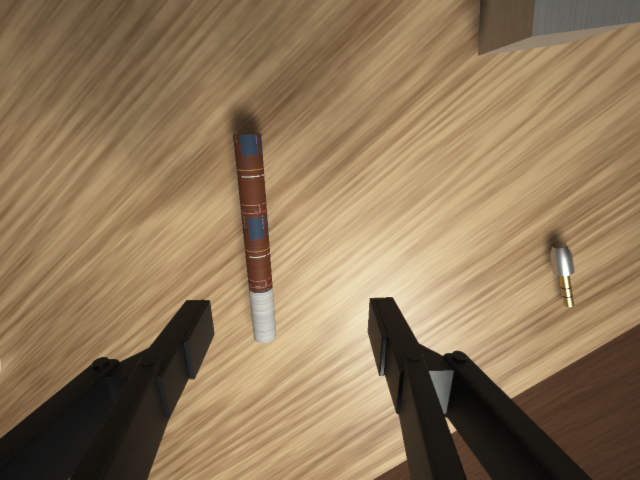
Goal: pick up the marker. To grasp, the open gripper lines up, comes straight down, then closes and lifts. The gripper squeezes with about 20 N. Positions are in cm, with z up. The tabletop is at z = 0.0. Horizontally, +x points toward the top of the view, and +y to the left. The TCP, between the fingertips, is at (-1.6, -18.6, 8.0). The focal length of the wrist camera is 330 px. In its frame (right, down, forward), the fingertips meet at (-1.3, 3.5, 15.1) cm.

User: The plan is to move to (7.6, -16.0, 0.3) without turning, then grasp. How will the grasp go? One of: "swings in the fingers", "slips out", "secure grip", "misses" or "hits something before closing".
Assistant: misses

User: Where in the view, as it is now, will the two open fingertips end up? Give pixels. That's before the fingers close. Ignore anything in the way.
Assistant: (184, 103) and (309, 103)

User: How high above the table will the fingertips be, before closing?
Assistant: 0.3 cm

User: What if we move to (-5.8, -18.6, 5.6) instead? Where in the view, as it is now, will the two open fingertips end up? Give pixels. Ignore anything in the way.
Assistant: (233, 356) and (357, 353)

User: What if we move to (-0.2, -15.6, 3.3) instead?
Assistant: (178, 249) and (304, 248)

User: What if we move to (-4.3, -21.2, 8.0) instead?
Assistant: (273, 364) and (418, 361)

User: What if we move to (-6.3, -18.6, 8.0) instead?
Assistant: (223, 397) and (363, 394)

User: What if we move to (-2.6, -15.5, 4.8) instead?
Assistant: (173, 301) and (302, 299)

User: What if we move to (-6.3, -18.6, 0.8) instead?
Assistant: (248, 316) and (348, 314)

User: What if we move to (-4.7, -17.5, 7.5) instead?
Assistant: (200, 364) and (341, 361)
